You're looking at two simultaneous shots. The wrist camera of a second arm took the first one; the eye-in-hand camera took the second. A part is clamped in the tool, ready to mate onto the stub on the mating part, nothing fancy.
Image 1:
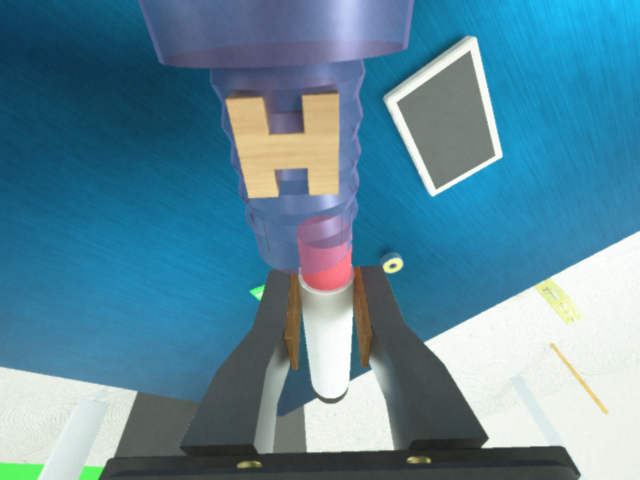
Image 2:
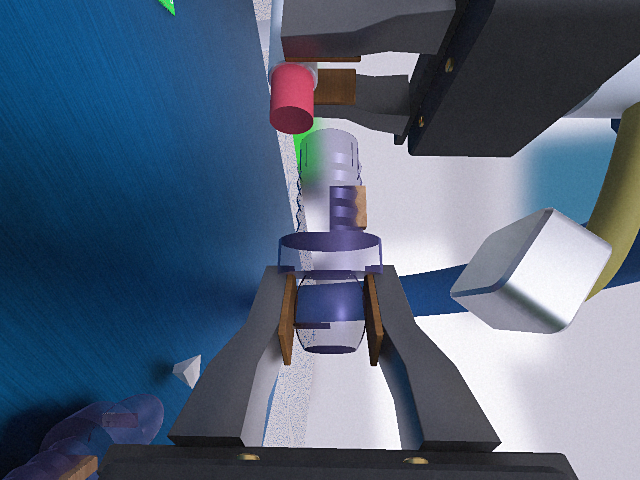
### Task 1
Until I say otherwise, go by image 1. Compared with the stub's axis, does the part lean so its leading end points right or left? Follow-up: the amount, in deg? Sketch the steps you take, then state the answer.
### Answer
Leading end at (305, 241)
50 mm back along its center line: (283, 17)
If it were straight, that would be at (283, 17)
The difference has a component of 0.0 px left
At about 5.83 px/mm, that's 0.0 / 5.83 = 0.0 mm
Its rear end leans asin(0.0 / 50) = 0° that way
=> 0°

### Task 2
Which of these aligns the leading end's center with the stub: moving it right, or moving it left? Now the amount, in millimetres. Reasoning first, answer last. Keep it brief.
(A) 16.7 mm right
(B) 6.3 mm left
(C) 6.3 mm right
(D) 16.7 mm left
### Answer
Leading end at (305, 241), stub at (324, 230)
Gap along the axis ≈ 9.1 mm
Pushed straight on, it lands at (307, 264)
Its miss has a component of 18.9 px left
Scale that way ≈ 3.01 px/mm
Offset = 18.9 / 3.01 = 6.3 mm
=> C

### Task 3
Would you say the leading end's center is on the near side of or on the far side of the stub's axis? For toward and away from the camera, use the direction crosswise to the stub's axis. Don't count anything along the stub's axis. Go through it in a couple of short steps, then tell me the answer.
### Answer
Image 1: leading end at (305, 241), stub at (324, 230)
Image 2: leading end at (329, 145), stub at (291, 121)
Let g be the gap along the axis, d the offset away from image 1's camera, and s the offset to the right in image 1
s ≈ -6.3 mm
In image 1 it looks -2.9 mm out along the axis: 0.79 g + 0.61 d + 0.02 s = -2.9
In image 2 it looks 17.4 mm across the axis (right is positive): -0.98 d - 0.19 s = 17.4
Solving: g = 9.3 mm, d = -16.5 mm
=> Near side
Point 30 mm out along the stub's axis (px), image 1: (320, 147)
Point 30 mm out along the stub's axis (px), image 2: (289, 183)
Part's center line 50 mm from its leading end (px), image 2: (329, 253)
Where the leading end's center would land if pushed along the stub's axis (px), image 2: (329, 128)
